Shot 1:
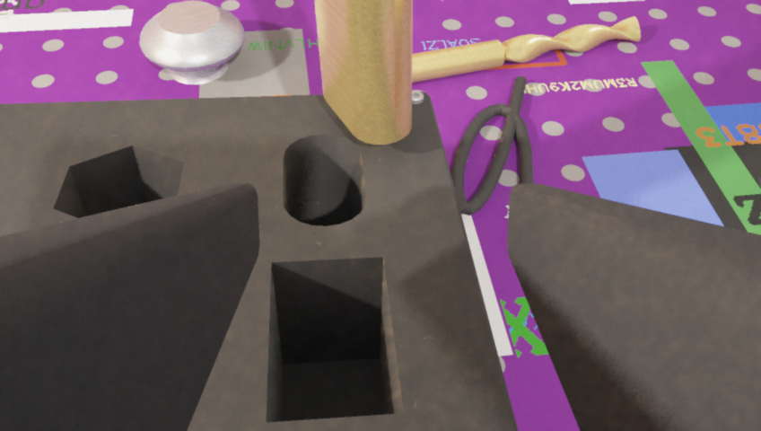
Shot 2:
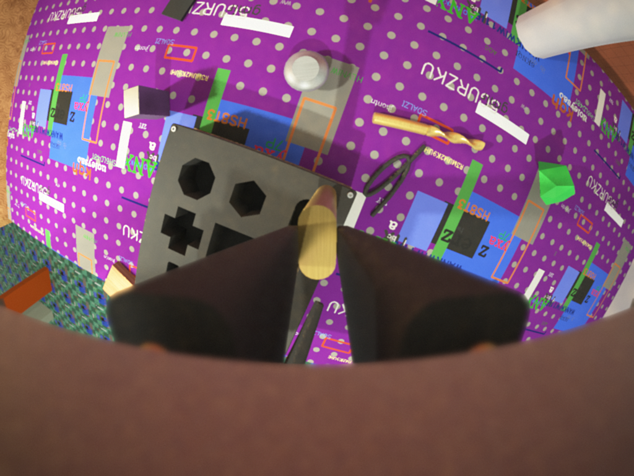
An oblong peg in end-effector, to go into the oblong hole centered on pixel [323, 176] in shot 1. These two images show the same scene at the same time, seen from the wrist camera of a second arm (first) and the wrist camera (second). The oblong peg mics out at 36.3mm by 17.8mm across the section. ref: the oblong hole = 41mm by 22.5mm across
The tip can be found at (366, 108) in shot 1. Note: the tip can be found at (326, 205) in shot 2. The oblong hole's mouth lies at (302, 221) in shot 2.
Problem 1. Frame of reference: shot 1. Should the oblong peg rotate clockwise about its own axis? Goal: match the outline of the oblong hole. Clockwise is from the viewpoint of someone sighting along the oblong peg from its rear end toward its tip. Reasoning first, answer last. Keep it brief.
Across its tip, its midline runs from (339, 117) to (393, 99)
Matched to the oblong hole, that would run from (336, 110) to (396, 106)
So it's rolled about 22° counterclockwise
=> yes

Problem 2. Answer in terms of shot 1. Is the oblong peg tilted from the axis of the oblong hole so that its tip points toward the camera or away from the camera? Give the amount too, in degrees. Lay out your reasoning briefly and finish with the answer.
If it were straight, the oblong peg would be seen about 57° from end-on
It's seen about 54° from end-on
Its rear end leans 57 - 54 = 3° toward the camera, so its tip points away from the camera
=> away, 3°

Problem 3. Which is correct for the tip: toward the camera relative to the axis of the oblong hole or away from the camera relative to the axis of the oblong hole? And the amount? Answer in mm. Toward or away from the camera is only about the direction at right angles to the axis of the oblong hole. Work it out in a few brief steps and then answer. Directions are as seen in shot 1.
Tip at (366, 108), oblong hole at (323, 176)
Gap along the axis ≈ 7.8 mm
Pushed straight in, it lands at (366, 130)
Its miss has a component of 45.9 px away from the camera
Scale that way ≈ 2.05 px/mm
Offset = 45.9 / 2.05 = 22.4 mm
=> away, 22.4 mm

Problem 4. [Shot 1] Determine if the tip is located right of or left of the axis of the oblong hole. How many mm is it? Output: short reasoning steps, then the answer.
Tip at (366, 108), oblong hole at (323, 176)
Gap along the axis ≈ 7.8 mm
Pushed straight in, it lands at (366, 130)
Its miss has a component of 43.0 px right
Scale that way ≈ 3.44 px/mm
Offset = 43.0 / 3.44 = 12.5 mm
=> right, 12.5 mm

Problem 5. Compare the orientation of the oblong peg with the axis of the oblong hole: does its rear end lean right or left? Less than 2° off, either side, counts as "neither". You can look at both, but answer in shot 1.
left

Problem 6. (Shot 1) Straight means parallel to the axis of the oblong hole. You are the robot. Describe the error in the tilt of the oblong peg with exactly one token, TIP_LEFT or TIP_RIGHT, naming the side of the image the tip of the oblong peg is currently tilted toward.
TIP_RIGHT
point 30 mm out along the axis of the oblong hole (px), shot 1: (320, 82)
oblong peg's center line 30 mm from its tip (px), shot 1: (362, 16)
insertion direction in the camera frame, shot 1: [-0.02, 0.75, 0.66]
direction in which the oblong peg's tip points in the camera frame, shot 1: [0.02, 0.72, 0.69]
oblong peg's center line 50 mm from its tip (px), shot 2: (323, 216)
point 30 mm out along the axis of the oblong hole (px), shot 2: (300, 227)
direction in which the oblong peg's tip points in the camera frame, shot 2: [0.06, -0.26, 0.96]
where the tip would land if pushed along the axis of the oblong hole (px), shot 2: (325, 204)

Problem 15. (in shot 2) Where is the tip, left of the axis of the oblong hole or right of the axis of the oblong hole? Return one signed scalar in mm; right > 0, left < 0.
20.7

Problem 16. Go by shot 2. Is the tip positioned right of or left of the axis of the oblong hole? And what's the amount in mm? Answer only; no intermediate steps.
right, 20.7 mm
